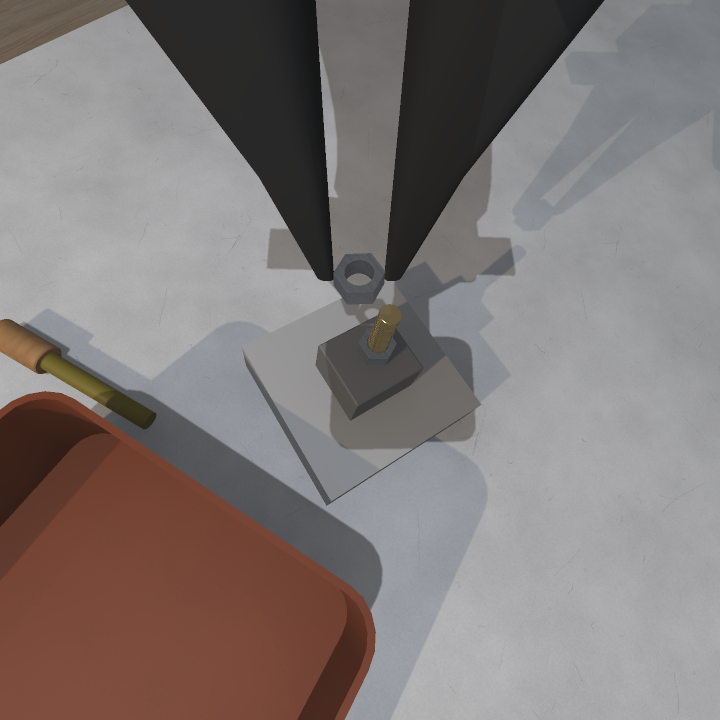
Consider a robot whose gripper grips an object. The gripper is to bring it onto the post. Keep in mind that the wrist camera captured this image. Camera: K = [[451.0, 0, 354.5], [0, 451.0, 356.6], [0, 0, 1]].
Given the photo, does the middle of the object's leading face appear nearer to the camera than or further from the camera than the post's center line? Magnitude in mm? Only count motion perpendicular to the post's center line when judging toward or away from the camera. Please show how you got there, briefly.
Lower end at [359, 285], post at [390, 314]
Gap along the axis ≈ 16.6 mm
Pushed straight on, it lands at [351, 312]
Its miss has a component of 11.5 px nearer to the camera
Scale that way ≈ 2.65 px/mm
Offset = 11.5 / 2.65 = 4.3 mm
Final answer: 4.3 mm nearer
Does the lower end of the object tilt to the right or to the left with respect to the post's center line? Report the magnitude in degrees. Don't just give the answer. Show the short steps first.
Lower end at [359, 285]
10 mm back along its center line: [359, 266]
If it were straight, that would be at [364, 266]
The difference has a component of 4.8 px to the left
At about 3.66 px/mm, that's 4.8 / 3.66 = 1.3 mm
Its rear end leans asin(1.3 / 10) = 7° that way, so its lower end points to the right
Final answer: 7° right
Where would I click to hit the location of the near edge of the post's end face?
[387, 323]
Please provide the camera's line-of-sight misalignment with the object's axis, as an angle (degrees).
32
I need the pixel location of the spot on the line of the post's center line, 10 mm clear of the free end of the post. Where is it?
[397, 299]
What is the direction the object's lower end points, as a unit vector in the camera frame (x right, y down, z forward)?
[0.00, 0.39, 0.92]
